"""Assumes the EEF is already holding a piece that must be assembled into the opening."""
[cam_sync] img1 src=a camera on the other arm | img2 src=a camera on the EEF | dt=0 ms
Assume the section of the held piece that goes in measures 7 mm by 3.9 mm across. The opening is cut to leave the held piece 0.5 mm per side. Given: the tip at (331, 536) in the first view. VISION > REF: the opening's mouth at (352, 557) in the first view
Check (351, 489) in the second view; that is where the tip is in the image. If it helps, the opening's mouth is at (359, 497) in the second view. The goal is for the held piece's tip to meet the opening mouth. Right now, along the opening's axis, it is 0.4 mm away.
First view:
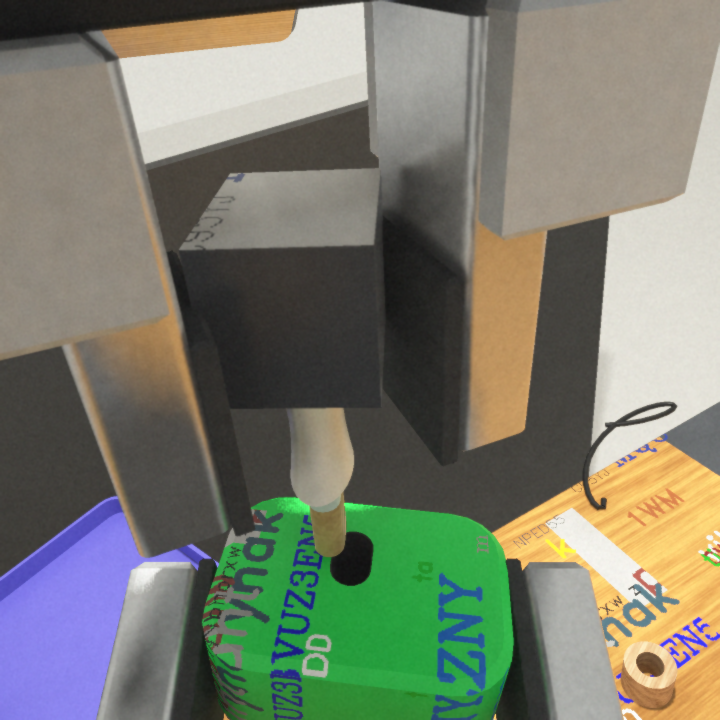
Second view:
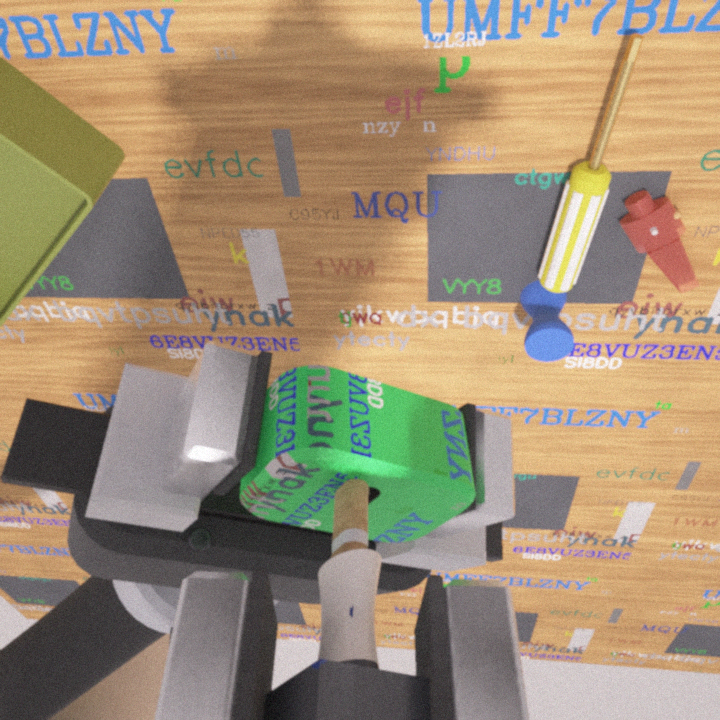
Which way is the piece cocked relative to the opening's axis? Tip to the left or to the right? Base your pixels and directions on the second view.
Right
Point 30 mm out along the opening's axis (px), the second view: (368, 704)
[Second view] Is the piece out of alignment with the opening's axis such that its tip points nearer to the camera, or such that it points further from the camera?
Further
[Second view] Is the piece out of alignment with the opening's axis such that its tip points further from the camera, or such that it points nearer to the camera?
Further
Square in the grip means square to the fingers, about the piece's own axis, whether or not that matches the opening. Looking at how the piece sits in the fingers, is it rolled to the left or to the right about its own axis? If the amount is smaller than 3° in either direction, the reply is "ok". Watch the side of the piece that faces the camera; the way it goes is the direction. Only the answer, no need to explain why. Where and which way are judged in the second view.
Right
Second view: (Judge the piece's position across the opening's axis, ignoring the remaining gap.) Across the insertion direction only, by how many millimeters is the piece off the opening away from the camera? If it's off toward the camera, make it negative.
-4 mm
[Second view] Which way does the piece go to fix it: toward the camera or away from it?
Away from the camera, 4 mm.
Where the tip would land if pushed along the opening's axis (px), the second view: (351, 487)
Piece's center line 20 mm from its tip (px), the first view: (317, 417)
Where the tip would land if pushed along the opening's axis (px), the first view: (331, 538)
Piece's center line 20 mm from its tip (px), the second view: (347, 618)
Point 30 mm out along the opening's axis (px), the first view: (357, 369)
